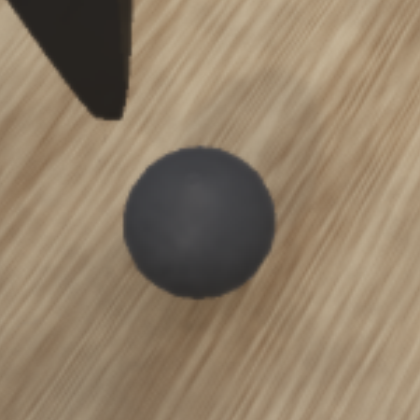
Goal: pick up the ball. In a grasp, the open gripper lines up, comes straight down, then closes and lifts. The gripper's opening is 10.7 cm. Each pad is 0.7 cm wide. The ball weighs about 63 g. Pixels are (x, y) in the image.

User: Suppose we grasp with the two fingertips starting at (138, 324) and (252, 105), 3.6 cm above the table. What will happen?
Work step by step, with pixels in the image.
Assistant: Way in: clear.
The fingers overlap it by 2.2 cm from their tips.
Width at the pads: 5.5 cm
Once gripped, the pads press on it about 10° from head-on.
Weight: about 63 g
Center of mass: (199, 222), 0.2 cm horizontally from the middle of where it's gripped
The pads can hold that.
Answer: It's held firmly, and lifts cleanly.
